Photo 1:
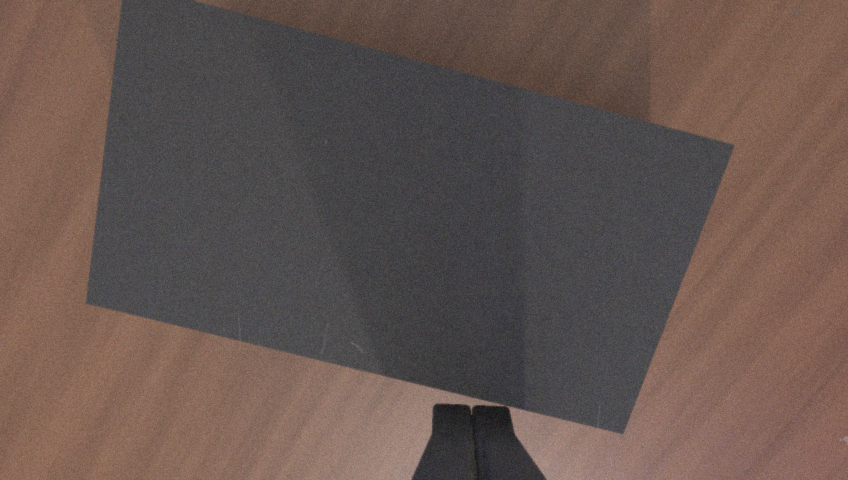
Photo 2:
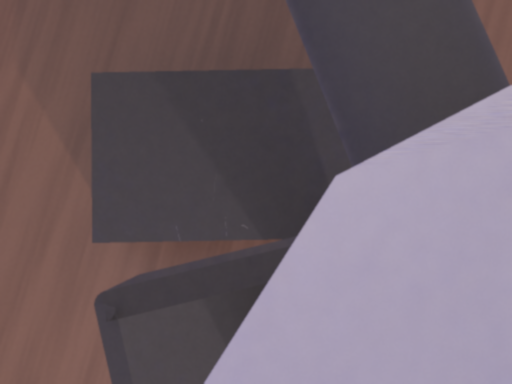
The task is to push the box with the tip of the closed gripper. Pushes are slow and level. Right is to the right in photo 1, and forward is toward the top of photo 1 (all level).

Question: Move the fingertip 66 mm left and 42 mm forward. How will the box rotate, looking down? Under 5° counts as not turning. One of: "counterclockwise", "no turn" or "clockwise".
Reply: clockwise

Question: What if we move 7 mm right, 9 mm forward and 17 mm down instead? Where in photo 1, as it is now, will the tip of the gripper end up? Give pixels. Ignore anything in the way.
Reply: [495, 355]
